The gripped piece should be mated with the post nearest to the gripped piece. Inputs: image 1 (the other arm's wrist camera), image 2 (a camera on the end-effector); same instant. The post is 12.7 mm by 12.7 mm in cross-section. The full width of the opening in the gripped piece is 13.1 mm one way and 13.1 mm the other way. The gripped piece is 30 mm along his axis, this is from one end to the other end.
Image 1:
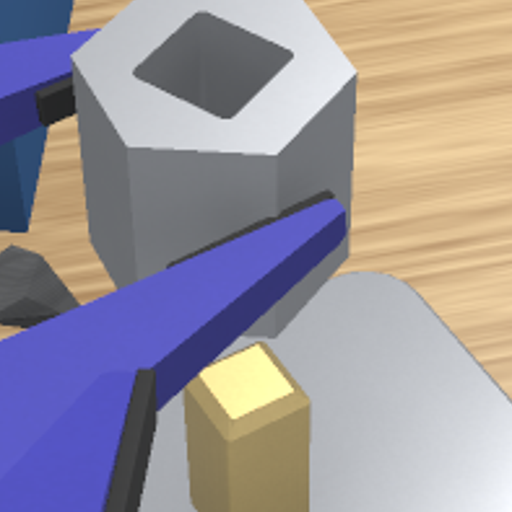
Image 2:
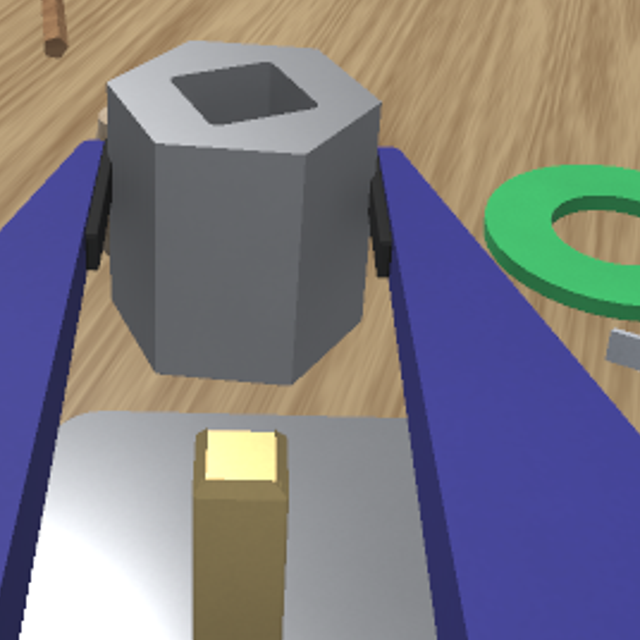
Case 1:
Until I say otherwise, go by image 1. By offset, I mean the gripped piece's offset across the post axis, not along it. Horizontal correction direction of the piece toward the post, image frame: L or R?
R

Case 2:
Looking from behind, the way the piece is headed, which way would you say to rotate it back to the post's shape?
Clockwise.
